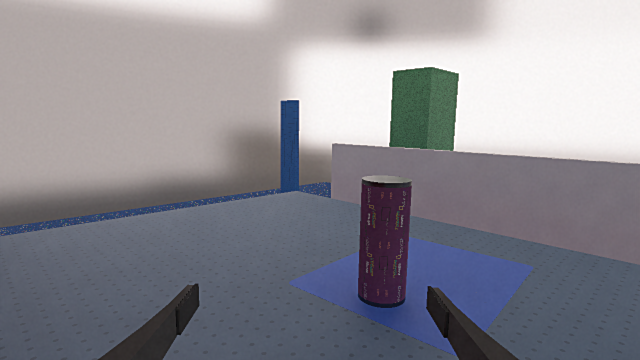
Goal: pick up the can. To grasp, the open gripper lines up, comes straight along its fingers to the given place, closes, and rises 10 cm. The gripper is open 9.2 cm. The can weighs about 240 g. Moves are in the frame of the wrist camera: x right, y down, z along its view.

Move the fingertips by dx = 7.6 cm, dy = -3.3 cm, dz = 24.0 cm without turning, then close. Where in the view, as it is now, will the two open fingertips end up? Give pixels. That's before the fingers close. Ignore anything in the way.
(345, 192) and (431, 193)

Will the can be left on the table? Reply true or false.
false

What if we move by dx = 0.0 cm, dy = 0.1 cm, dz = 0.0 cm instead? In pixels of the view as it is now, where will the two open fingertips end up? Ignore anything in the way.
(199, 295) and (426, 298)

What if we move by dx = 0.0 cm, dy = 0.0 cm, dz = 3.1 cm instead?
(220, 274) and (408, 276)

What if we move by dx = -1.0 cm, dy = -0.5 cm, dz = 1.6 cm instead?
(189, 270) and (394, 273)

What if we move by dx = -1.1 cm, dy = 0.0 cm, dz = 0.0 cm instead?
(172, 294) and (399, 296)

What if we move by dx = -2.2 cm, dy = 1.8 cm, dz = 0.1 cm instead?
(145, 338) and (372, 340)

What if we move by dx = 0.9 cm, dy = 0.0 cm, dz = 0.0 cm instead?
(220, 294) and (447, 296)
